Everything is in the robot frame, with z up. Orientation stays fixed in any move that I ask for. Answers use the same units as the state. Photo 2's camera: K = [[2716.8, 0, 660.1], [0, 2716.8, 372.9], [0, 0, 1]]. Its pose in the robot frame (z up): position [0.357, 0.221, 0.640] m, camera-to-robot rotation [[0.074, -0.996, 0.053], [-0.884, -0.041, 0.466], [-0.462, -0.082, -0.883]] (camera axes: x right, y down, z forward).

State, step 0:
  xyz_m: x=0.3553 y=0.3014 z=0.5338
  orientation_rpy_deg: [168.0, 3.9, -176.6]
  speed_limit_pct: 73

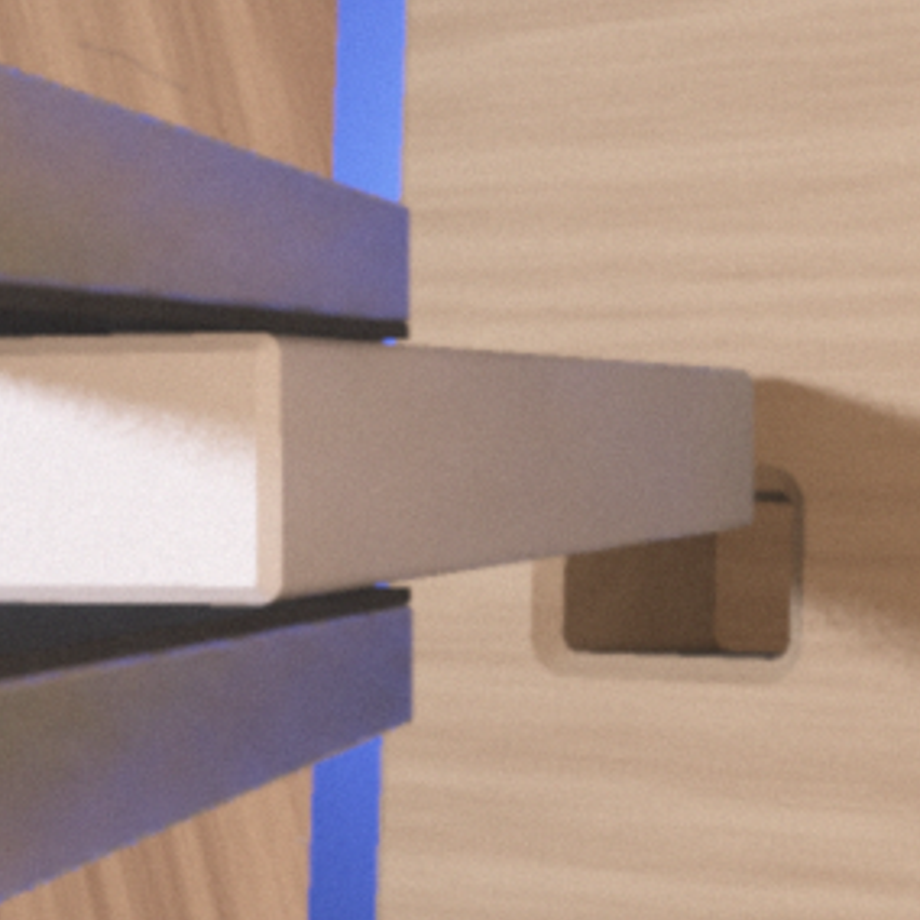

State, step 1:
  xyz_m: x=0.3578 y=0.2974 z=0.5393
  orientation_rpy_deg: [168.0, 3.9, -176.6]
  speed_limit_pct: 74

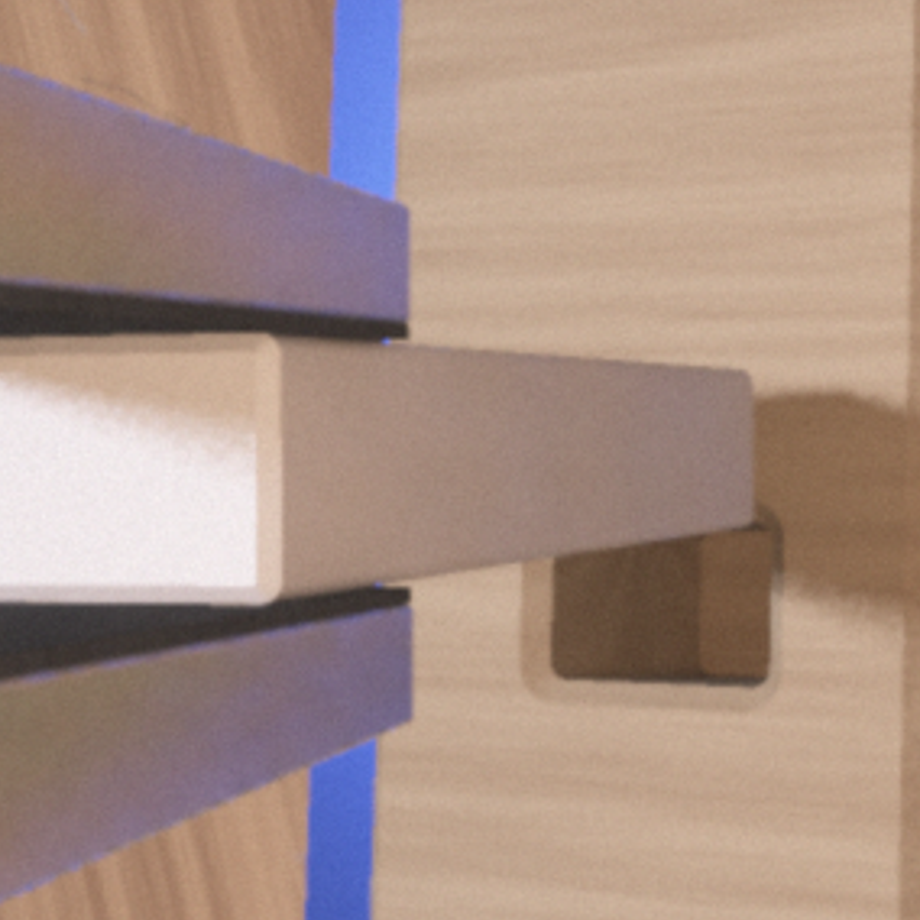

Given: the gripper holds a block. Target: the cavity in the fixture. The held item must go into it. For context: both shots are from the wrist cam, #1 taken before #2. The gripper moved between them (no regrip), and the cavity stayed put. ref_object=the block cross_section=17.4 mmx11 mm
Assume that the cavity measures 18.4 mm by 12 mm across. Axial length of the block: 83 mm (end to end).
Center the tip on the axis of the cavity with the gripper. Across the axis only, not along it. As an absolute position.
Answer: x=0.3468 y=0.3003 z=0.5393

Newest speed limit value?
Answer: 74%
